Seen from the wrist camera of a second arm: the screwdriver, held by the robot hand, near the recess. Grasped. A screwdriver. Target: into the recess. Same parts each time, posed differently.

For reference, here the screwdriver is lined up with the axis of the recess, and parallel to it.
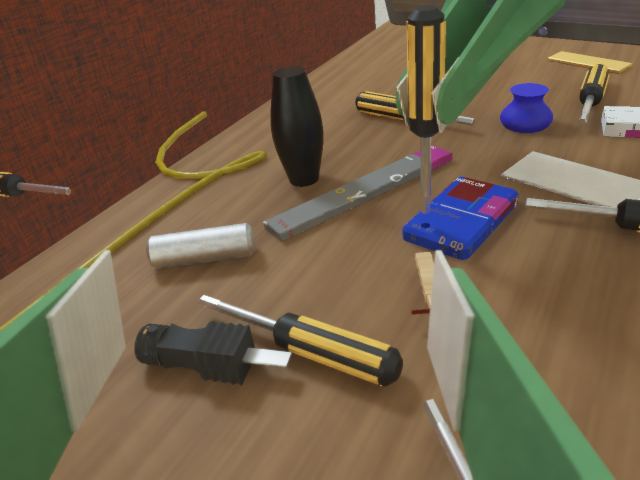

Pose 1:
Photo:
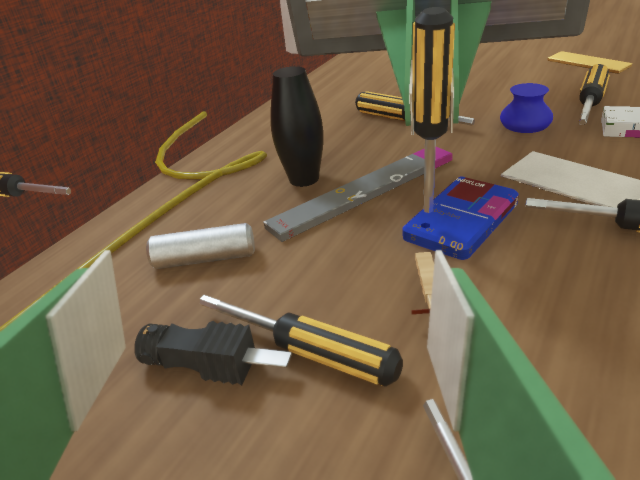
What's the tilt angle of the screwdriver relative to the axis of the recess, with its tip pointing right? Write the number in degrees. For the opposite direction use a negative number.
-1
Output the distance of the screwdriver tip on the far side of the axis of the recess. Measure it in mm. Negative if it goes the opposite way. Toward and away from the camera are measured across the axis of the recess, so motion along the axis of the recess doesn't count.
-1
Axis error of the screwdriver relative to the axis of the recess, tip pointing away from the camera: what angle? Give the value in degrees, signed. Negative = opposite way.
5
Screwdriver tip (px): [428, 210]
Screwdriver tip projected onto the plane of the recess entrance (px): [428, 226]
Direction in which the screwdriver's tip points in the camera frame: [0.10, 0.77, 0.63]

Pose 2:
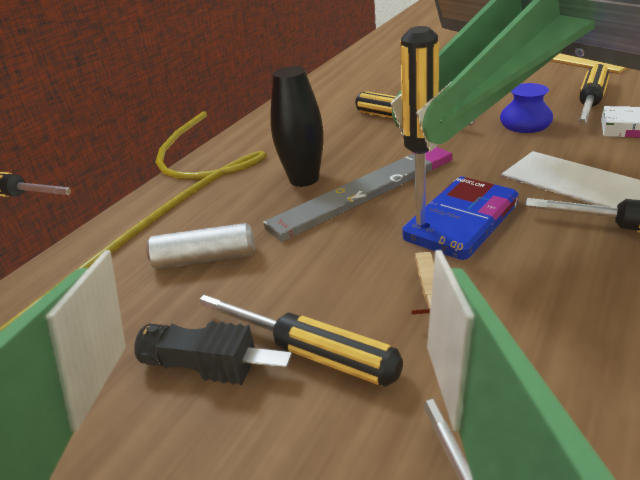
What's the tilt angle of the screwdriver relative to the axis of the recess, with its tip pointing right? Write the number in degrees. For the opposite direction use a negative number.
0
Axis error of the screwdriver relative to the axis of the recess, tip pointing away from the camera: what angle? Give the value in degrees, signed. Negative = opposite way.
3
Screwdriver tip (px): [420, 222]
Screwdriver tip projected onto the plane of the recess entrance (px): [420, 225]
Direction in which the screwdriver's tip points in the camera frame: [0.12, 0.78, 0.61]

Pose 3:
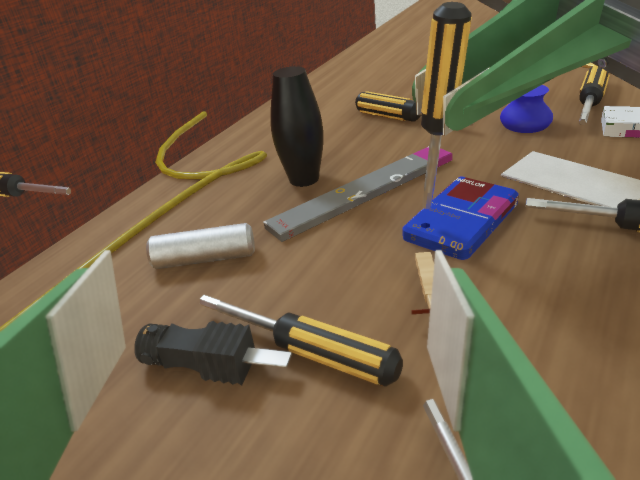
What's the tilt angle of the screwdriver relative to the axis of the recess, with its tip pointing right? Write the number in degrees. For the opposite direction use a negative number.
-6
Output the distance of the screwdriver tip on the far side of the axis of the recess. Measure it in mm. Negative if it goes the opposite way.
1
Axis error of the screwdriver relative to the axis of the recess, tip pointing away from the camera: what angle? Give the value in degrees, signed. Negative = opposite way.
4
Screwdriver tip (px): [426, 206]
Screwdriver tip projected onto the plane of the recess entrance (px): [426, 224]
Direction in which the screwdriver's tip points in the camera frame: [0.01, 0.77, 0.63]
